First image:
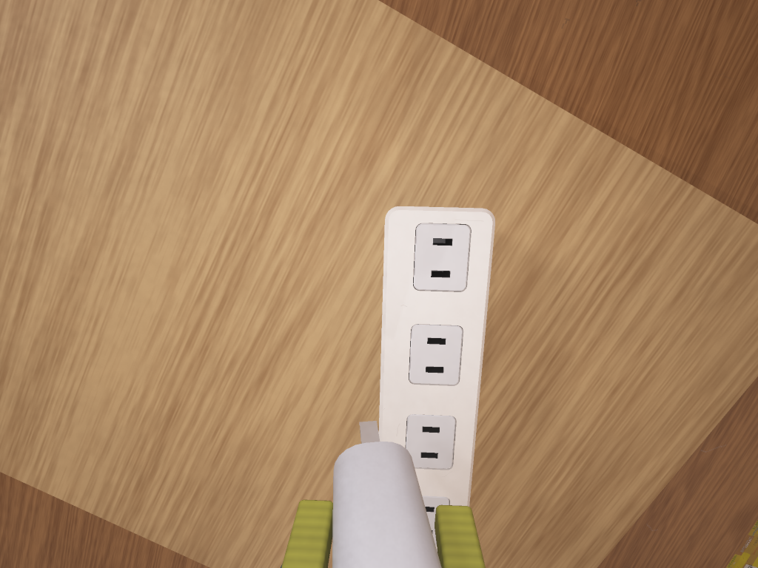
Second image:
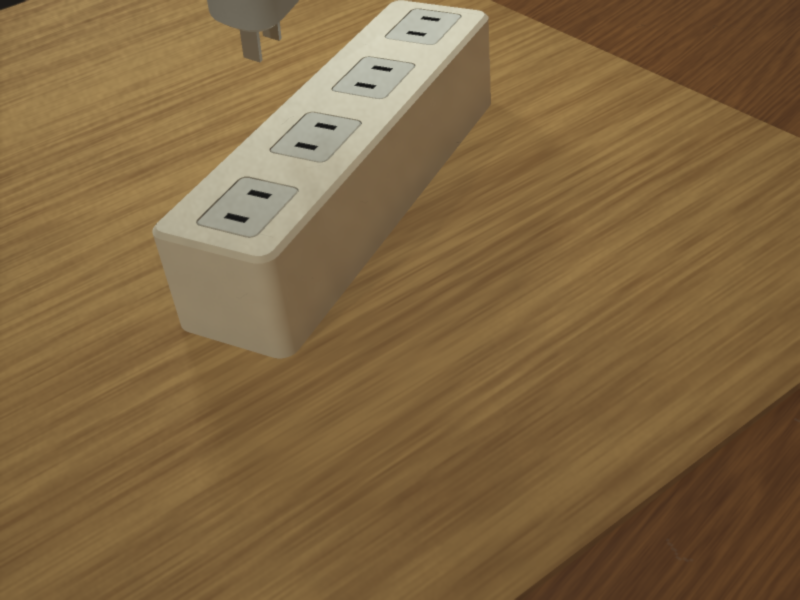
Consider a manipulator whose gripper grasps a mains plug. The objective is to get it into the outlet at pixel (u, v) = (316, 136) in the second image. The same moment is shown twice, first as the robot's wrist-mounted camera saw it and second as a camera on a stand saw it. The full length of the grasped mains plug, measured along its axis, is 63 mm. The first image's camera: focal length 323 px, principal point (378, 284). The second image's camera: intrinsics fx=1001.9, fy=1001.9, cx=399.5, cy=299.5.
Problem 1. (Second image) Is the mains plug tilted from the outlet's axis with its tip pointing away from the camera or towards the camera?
away
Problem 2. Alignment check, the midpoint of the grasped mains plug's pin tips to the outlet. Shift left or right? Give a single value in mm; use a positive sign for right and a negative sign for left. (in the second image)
12.2
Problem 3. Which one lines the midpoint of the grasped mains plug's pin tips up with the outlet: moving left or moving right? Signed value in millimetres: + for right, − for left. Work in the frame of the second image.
12.2
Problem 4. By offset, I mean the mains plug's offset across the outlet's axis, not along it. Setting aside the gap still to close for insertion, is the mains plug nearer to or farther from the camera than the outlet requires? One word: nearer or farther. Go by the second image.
farther
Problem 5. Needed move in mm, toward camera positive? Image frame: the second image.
28.4 mm
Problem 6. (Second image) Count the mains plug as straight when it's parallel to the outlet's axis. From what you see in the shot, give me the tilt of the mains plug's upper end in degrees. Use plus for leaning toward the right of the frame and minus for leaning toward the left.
3°
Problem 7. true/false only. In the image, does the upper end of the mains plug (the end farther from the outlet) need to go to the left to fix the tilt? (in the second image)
true
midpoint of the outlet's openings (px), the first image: (430, 442)
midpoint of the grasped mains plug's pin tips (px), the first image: (367, 436)
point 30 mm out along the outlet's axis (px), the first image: (440, 499)
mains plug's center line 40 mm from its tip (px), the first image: (381, 552)
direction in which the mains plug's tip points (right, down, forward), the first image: [-0.12, -0.31, 0.94]
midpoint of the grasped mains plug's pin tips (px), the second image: (262, 48)
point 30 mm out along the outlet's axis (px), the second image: (302, 51)
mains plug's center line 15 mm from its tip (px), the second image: (258, 10)
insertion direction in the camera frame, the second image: [0.09, 0.75, 0.65]
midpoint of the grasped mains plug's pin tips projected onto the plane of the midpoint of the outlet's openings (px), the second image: (272, 99)
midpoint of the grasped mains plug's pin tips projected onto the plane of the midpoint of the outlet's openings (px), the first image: (370, 407)
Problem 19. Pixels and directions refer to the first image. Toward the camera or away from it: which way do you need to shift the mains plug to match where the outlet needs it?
Away
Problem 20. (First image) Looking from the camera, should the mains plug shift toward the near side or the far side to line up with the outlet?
Far side
